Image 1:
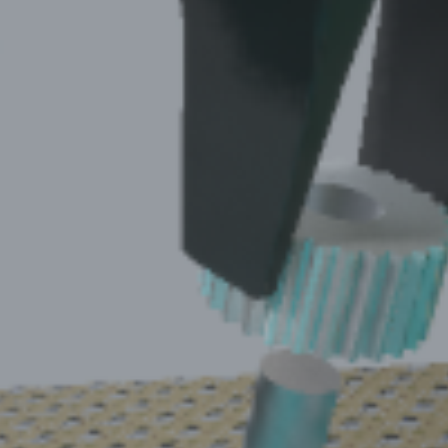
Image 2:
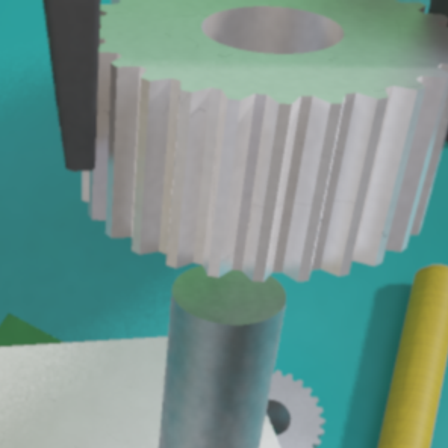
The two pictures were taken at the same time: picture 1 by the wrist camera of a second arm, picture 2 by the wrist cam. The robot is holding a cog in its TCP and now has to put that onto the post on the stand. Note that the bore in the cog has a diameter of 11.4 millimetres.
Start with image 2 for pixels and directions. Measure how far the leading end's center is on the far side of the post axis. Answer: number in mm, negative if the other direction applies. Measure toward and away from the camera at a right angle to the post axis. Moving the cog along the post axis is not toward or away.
0
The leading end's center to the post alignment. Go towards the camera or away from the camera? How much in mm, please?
0 mm
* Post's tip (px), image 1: (300,371)
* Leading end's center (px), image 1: (314,301)
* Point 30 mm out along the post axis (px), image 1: (350,165)
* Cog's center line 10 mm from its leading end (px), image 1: (330,232)
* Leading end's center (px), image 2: (249,192)
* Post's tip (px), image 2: (228,292)
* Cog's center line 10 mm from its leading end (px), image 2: (264,82)
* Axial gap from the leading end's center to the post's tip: 11 mm
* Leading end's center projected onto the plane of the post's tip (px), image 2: (235,292)
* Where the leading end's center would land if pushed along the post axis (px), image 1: (297,372)
